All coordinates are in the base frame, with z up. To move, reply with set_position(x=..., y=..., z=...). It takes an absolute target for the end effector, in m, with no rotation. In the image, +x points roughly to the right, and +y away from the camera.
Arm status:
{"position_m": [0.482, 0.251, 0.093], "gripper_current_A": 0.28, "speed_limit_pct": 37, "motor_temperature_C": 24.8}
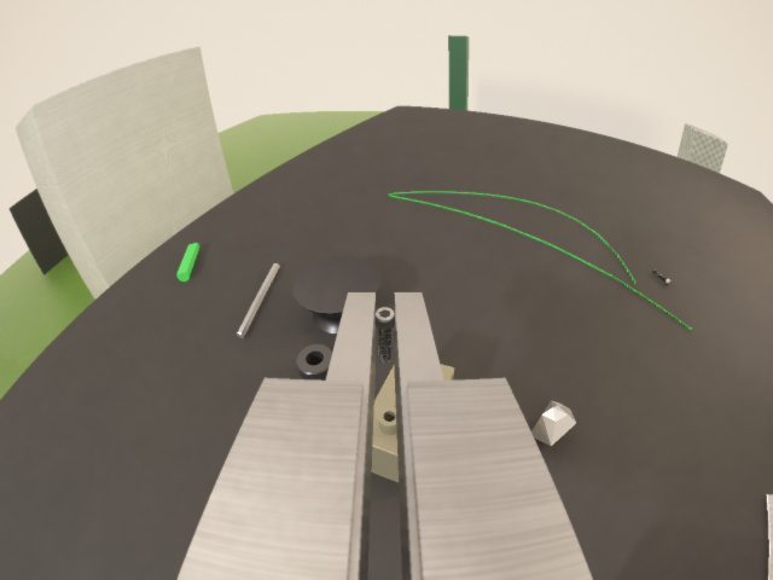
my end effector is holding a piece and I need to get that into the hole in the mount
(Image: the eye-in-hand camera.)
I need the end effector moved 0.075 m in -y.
set_position(x=0.482, y=0.176, z=0.093)
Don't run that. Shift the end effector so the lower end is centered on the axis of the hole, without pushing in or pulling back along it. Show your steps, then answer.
Now at [0.482, 0.251, 0.093]
Move by [0.000, -0.003, 0.000]
x: 0.482 + 0.000 = 0.482
y: 0.251 - 0.003 = 0.248
z: 0.093 + 0.000 = 0.093
=> set_position(x=0.482, y=0.248, z=0.093)
